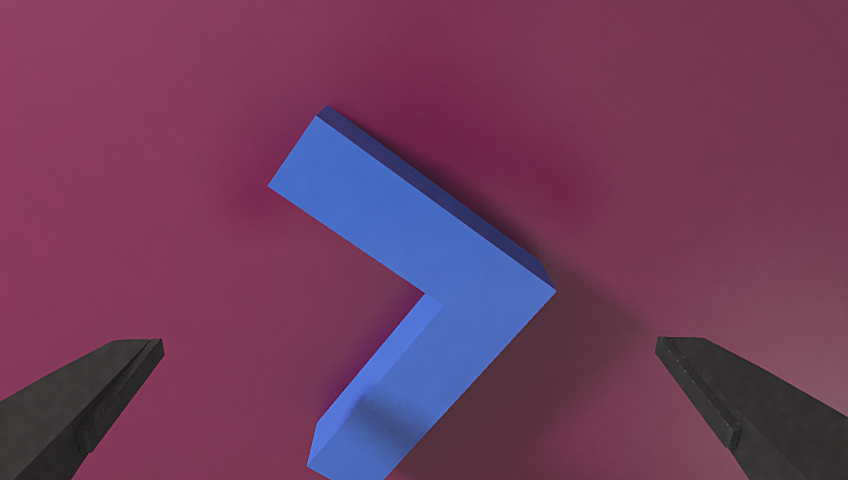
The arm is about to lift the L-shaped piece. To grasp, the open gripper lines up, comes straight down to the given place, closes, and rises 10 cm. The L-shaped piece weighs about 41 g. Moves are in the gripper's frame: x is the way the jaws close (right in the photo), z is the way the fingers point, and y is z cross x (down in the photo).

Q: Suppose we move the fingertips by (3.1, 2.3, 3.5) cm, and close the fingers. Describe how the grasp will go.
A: It's held firmly, and lifts cleanly.
